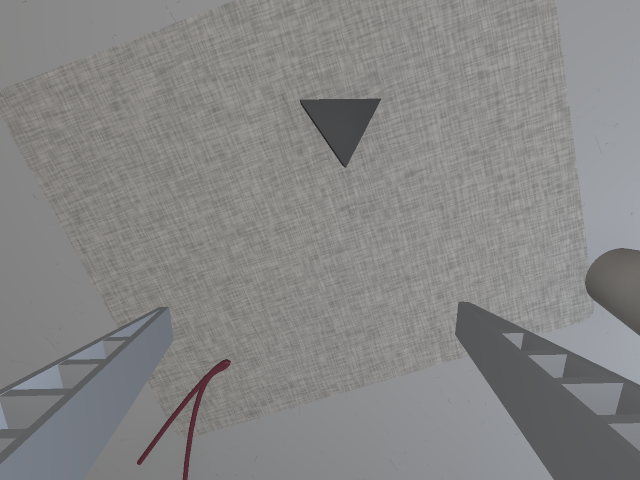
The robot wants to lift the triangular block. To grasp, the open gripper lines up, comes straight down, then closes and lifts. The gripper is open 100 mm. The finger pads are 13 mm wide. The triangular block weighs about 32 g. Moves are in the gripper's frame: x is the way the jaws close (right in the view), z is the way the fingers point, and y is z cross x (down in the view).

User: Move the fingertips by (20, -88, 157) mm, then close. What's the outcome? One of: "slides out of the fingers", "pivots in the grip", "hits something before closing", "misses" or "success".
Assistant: success

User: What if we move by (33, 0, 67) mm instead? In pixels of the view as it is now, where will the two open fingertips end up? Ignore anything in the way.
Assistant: (282, 260) and (465, 258)

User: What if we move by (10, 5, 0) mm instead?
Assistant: (202, 335) and (483, 329)
